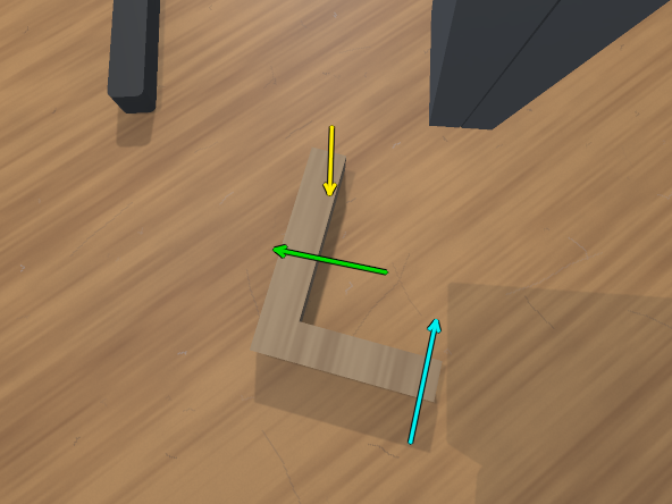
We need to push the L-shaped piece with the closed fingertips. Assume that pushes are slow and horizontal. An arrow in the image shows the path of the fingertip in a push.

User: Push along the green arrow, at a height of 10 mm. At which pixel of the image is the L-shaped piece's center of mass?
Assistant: (325, 292)

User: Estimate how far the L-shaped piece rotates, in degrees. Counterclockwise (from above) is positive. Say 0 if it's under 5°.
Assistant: 15
